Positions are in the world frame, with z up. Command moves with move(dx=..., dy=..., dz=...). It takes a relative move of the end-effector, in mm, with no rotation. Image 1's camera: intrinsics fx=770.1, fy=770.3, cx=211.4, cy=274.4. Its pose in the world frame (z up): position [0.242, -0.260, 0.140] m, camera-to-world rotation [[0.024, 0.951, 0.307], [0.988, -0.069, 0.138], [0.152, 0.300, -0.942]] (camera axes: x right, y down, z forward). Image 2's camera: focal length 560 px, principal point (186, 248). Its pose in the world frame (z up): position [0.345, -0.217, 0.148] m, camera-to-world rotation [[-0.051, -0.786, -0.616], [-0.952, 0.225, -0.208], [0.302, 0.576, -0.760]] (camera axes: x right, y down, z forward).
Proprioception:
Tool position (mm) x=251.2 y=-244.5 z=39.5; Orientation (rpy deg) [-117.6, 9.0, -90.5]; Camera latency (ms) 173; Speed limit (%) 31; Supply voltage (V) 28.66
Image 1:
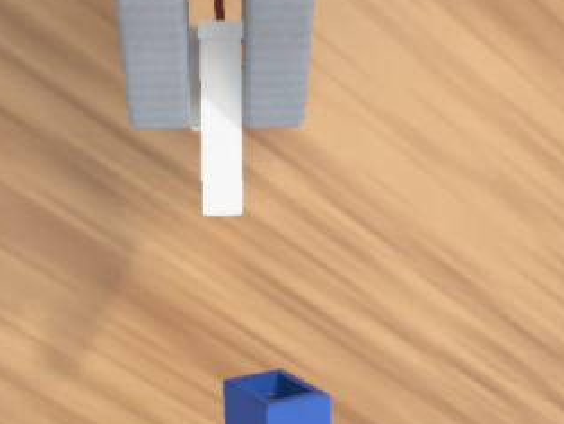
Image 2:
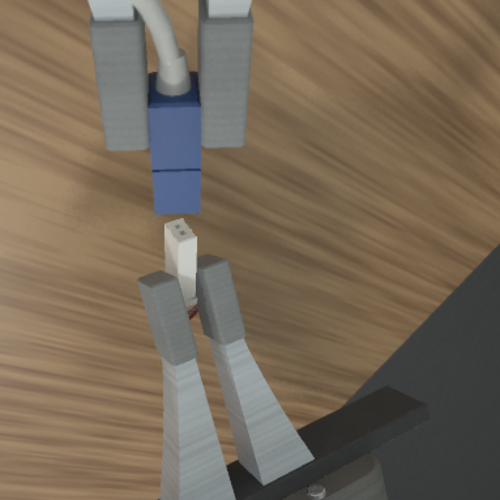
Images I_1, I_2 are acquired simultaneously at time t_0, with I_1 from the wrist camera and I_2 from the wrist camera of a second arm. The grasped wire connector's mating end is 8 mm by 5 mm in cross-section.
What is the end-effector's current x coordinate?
251.2 mm
